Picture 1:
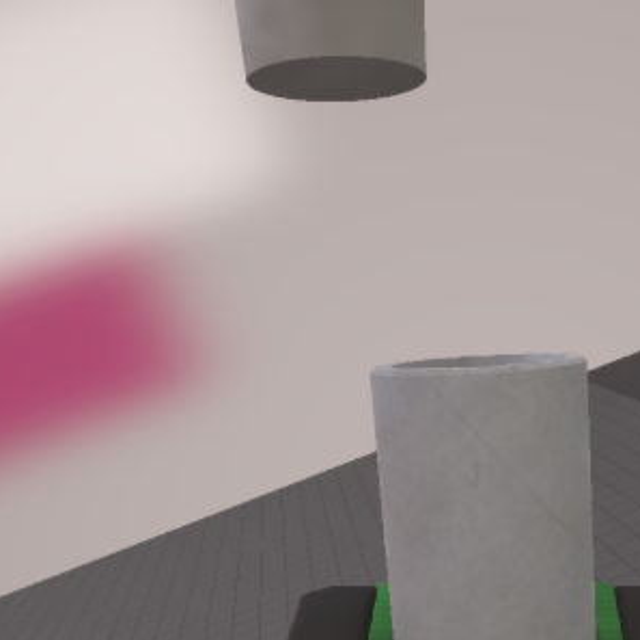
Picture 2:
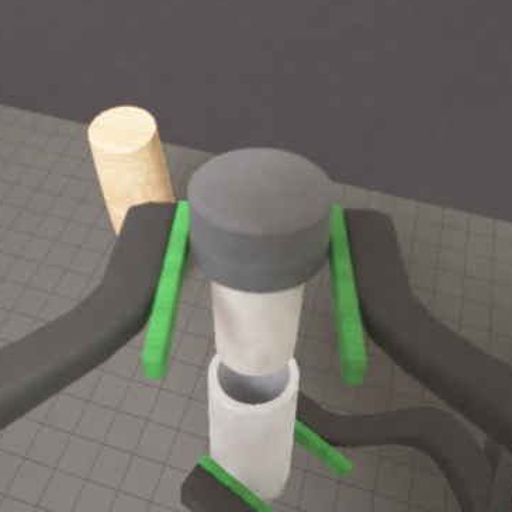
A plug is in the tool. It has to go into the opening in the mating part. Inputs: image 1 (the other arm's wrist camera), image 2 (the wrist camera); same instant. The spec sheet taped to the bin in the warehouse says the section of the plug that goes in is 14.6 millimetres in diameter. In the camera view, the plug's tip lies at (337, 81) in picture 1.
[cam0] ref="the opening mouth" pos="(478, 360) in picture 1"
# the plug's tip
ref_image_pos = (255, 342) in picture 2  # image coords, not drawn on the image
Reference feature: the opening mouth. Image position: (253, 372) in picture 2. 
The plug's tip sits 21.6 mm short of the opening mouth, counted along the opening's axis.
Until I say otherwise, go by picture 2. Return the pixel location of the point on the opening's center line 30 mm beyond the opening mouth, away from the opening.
(257, 263)
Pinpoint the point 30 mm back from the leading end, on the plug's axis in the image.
(260, 199)
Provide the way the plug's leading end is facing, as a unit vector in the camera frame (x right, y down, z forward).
[-0.04, 0.83, 0.55]
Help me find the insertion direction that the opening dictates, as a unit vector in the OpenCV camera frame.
[-0.04, 0.83, 0.55]
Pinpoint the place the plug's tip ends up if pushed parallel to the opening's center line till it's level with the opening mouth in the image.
(252, 418)
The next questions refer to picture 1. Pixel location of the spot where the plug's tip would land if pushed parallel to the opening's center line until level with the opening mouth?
(364, 371)
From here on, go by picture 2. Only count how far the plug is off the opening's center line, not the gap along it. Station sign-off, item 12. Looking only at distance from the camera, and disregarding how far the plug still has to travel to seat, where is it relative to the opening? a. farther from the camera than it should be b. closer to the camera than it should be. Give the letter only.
b
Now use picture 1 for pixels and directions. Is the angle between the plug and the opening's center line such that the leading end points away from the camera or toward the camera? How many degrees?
0°
